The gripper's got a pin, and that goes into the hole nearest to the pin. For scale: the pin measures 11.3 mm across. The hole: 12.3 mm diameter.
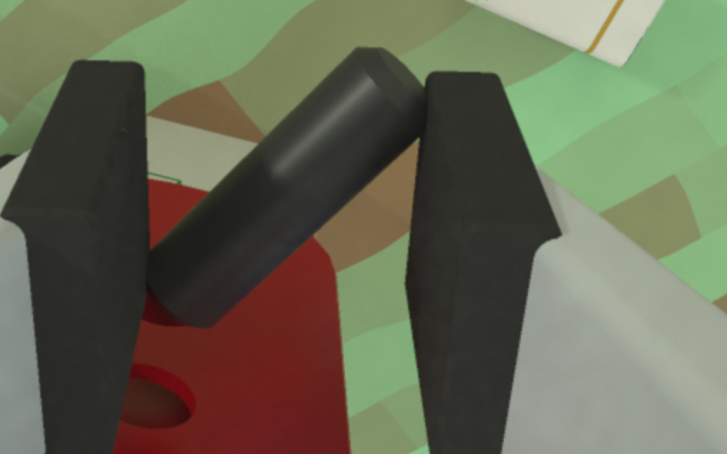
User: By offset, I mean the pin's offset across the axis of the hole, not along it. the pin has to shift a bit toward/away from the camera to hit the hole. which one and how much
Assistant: toward, 3.0 mm

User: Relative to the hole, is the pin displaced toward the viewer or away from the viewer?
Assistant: Away from the viewer

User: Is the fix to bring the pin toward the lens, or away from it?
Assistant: Toward the lens, 3.0 mm.

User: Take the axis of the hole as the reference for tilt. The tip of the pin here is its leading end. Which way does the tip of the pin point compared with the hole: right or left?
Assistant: Left

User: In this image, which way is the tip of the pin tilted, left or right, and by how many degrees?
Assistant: Left, 28 degrees

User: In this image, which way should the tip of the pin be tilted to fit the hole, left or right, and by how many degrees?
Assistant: Right, 28 degrees
